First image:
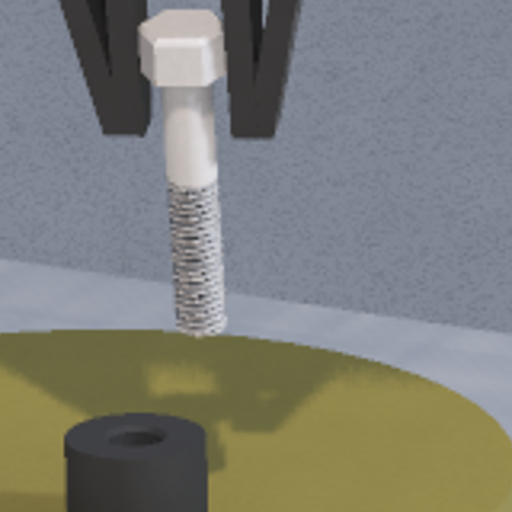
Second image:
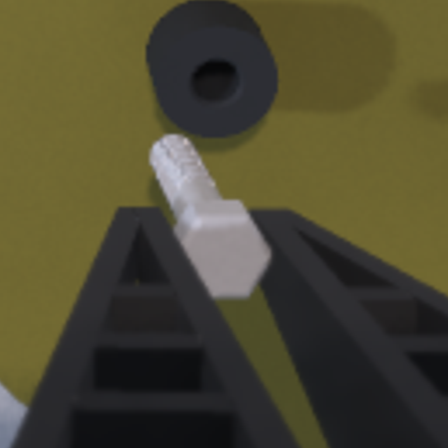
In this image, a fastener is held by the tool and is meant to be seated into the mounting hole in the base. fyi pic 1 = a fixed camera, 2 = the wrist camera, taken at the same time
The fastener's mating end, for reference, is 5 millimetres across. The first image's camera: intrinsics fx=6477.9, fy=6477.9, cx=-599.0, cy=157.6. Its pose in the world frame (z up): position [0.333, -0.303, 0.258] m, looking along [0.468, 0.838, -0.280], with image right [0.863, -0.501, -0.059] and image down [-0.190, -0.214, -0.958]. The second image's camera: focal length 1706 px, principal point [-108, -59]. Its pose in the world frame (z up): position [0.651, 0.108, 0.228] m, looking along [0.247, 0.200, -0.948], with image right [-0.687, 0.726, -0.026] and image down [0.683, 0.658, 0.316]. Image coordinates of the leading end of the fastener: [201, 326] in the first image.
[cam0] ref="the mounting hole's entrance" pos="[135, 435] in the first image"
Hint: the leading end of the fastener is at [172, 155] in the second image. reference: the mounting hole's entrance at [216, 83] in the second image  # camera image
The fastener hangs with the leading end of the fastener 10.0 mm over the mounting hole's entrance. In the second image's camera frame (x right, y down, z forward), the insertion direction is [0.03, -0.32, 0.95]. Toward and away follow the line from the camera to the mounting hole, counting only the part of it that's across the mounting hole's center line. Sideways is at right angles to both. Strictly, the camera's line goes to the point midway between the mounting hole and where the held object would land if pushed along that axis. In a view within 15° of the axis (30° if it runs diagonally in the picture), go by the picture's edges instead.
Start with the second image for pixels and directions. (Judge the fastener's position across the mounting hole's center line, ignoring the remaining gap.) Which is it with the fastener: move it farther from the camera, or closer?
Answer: Move it closer to the camera, 2 mm.

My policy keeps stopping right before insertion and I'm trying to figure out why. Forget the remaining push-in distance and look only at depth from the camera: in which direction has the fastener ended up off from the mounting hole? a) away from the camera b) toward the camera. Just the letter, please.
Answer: a

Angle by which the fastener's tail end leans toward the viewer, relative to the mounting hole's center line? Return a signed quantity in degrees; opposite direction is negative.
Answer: 8

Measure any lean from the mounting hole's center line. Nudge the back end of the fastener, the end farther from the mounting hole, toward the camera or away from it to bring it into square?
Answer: Away from it

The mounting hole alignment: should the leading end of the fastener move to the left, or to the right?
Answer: right

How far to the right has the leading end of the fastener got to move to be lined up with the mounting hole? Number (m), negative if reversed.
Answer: 0.007

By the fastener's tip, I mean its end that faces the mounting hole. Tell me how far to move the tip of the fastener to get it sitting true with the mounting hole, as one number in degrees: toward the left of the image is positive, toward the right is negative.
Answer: -3°

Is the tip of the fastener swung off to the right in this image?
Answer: No.
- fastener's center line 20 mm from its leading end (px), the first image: [189, 140]
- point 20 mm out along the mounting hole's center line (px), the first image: [129, 239]
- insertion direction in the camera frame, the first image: [0.06, 0.96, 0.28]
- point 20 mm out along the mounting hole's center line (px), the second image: [247, 160]
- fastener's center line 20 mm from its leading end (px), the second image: [202, 215]
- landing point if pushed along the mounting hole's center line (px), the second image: [161, 117]
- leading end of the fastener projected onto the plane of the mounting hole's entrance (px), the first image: [204, 423]
